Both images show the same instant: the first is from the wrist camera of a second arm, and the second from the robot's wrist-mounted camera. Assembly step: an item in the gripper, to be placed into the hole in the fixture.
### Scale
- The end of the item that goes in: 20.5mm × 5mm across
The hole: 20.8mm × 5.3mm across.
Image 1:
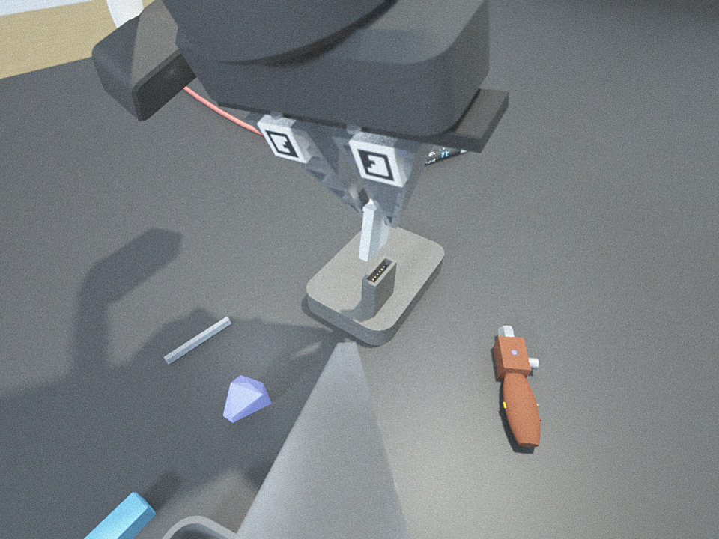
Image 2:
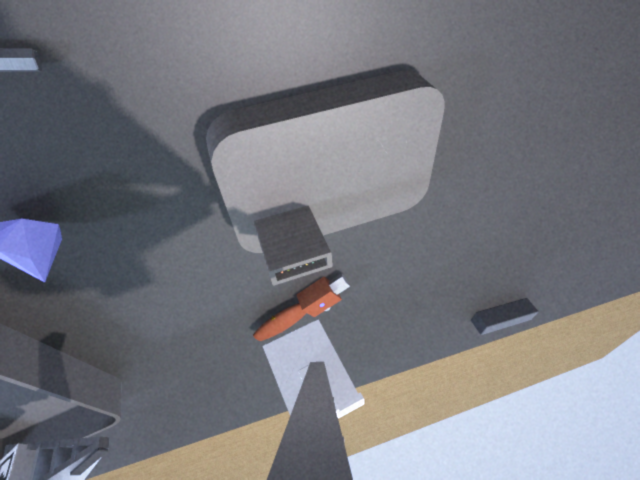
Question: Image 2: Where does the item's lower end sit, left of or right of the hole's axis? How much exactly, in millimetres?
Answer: 11.4 mm left
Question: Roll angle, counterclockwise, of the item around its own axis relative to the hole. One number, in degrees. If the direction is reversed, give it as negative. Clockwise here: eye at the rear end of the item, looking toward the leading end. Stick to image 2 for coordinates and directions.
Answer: +1.5
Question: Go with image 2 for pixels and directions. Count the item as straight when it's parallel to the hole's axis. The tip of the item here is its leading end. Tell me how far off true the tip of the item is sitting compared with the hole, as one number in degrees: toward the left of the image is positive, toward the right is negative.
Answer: 6.5°
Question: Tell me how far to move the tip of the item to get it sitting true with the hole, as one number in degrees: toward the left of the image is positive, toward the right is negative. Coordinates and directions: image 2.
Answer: -6.5°
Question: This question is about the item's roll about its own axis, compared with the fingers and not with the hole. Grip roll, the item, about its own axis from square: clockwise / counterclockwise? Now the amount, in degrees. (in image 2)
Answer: 4.1 degrees counterclockwise
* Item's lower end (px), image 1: (373, 250)
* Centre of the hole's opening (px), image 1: (380, 270)
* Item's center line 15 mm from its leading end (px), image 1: (376, 225)
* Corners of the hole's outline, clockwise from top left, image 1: (385, 257), (392, 261), (374, 282), (366, 279)
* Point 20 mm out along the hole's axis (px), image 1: (382, 244)
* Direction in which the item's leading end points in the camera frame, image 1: [-0.09, 0.76, 0.64]
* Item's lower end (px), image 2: (291, 335)
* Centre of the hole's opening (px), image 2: (301, 269)
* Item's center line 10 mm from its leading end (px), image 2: (303, 360)
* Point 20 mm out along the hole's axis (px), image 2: (318, 311)
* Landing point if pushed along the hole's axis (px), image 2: (274, 279)
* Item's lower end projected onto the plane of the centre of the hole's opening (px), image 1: (371, 282)
